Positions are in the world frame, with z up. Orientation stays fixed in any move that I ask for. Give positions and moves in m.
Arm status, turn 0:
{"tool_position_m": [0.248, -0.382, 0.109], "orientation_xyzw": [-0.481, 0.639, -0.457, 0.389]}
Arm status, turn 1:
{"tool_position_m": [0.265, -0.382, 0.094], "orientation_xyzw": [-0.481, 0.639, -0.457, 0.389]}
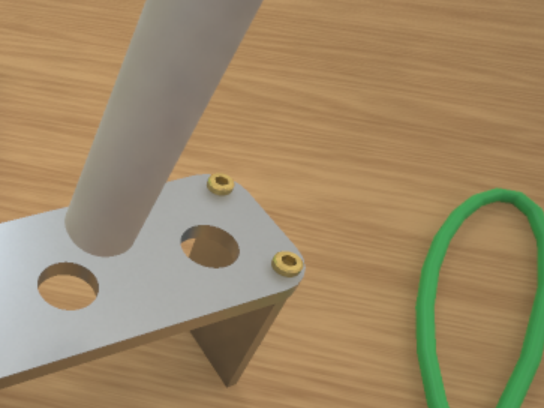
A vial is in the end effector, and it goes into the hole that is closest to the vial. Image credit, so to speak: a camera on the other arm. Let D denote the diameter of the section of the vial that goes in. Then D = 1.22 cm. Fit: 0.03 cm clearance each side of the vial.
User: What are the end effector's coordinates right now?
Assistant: [0.265, -0.382, 0.094]

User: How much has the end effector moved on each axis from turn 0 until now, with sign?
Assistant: [0.017, 0.000, -0.015]

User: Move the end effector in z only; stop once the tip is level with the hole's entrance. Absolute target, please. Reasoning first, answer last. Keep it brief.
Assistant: Now at [0.265, -0.382, 0.094]
Move by [0.000, 0.000, -0.025]
x: 0.265 + 0.000 = 0.265
y: -0.382 + 0.000 = -0.382
z: 0.094 - 0.025 = 0.069
Final answer: [0.265, -0.382, 0.069]
